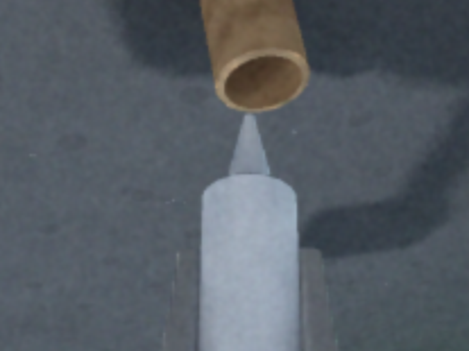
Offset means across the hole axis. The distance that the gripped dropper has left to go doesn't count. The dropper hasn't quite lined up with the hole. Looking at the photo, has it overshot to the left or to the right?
It has overshot to the left.
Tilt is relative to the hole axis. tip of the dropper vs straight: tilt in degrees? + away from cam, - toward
+4°
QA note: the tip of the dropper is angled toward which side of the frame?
Right
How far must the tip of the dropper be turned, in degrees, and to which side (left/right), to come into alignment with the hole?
9 degrees, left
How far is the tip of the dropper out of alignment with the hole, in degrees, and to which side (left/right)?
9 degrees, right
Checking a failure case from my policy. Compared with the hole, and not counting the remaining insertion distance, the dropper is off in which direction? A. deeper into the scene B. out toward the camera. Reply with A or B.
A
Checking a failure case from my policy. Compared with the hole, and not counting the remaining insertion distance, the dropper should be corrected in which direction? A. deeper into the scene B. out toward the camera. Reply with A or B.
B
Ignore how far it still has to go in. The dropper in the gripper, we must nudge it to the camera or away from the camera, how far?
To the camera, 6 mm.
